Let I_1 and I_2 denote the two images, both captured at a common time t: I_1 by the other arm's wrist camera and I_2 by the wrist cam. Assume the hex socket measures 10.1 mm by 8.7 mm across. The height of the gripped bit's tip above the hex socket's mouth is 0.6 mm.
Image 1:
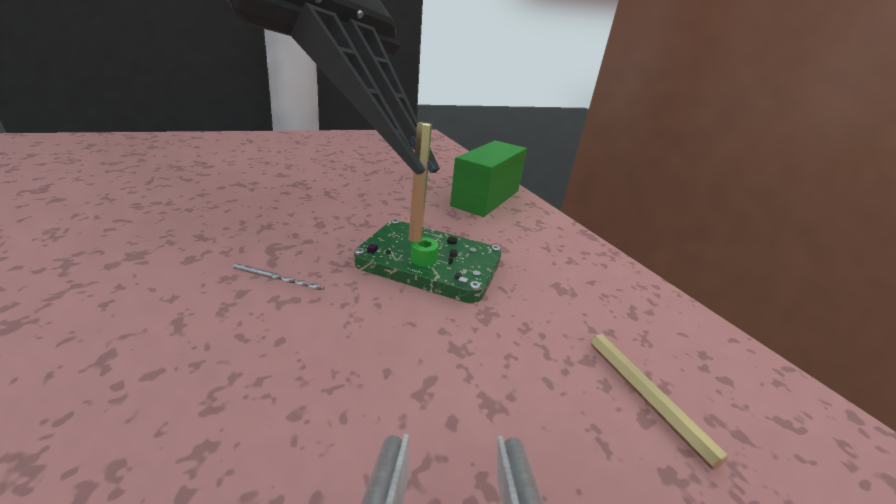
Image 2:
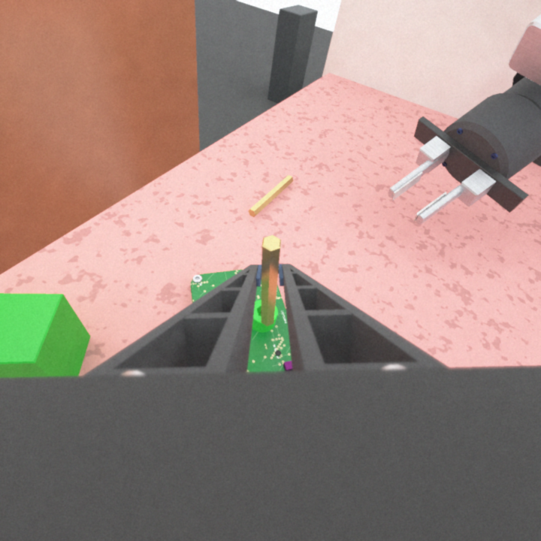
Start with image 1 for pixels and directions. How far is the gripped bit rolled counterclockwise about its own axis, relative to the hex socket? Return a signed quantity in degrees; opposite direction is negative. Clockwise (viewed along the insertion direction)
-20
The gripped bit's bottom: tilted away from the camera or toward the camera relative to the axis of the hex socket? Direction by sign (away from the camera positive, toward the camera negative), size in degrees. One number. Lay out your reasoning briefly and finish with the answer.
Bottom at (415, 240)
50 mm back along its center line: (421, 166)
If it were straight, that would be at (419, 168)
The difference has a component of 3.5 px away from the camera
At about 0.53 px/mm, that's 3.5 / 0.53 = 6.6 mm
Its upper end leans asin(6.6 / 50) = 8° that way, so its bottom points toward the camera
Answer: -8
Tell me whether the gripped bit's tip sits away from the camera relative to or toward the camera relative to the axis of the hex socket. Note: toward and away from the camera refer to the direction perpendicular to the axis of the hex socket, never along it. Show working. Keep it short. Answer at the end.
Image 1: bottom at (415, 240), hex socket at (425, 243)
Image 2: bottom at (267, 319), hex socket at (264, 310)
Let g be the gap along the axis, d the offset away from image 1's camera, and s the offset to the right in image 1
s ≈ -6.9 mm
In image 1 it looks 1.7 mm out along the axis: 0.87 g + 0.5 d + 0.01 s = 1.7
In image 2 it looks -5.0 mm out along the axis: 0.54 g - 0.63 d + 0.56 s = -5.0
Solving: g = 0.7 mm, d = 2.4 mm
Answer: Away
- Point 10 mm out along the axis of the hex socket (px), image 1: (426, 230)
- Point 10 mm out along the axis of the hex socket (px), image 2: (266, 302)
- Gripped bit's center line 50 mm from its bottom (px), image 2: (269, 275)
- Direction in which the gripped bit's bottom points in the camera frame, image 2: [-0.03, 0.59, 0.81]
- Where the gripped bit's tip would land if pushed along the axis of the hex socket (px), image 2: (267, 320)
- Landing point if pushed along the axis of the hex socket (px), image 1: (415, 241)
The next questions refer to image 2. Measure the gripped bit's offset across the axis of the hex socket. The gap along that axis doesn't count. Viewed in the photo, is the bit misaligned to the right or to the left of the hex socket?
Right
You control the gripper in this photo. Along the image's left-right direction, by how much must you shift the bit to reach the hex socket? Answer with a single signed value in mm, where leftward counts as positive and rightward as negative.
+3.6 mm
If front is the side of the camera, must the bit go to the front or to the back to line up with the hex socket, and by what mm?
To the back, 6.3 mm.
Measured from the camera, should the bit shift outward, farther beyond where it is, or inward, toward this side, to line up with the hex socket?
Outward
